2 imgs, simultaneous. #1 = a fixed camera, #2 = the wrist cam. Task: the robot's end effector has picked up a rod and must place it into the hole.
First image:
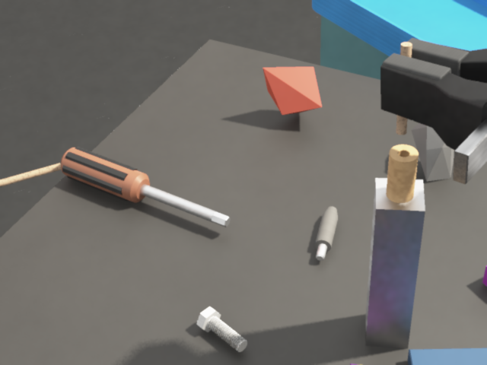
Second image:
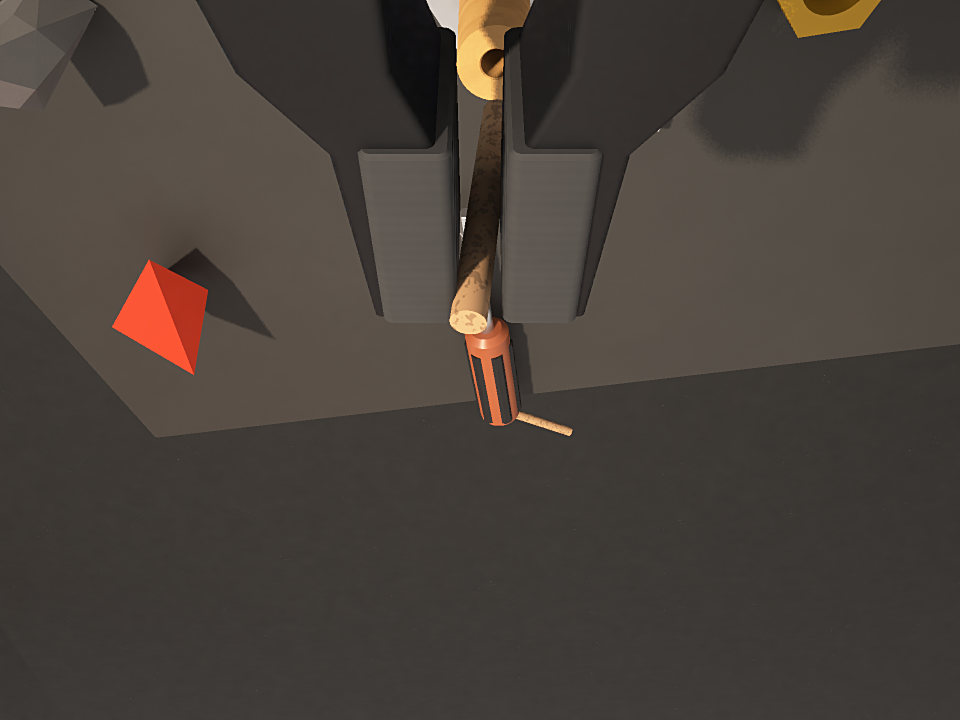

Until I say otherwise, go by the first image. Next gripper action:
Swing the rod's tail end 7° nearer to the camera, pivoting on its tip. Shift the rod 2.1 mm to the right and 0.9 mm nearer to the camera. Then slide it straight in.
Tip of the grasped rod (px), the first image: (401, 132)
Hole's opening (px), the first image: (403, 153)
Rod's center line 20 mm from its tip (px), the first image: (403, 93)
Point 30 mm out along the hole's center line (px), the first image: (409, 100)
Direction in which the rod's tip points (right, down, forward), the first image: [0.05, 0.85, 0.53]
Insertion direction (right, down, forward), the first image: [0.04, 0.77, 0.64]
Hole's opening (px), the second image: (496, 64)
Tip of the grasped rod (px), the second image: (497, 112)
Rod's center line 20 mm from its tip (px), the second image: (486, 196)
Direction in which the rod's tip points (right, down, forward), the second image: [0.10, -0.81, 0.58]
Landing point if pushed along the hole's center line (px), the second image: (496, 76)
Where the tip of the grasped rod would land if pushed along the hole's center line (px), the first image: (399, 151)
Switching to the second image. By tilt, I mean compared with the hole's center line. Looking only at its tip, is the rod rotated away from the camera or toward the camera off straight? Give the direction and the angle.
Toward the camera, 5°
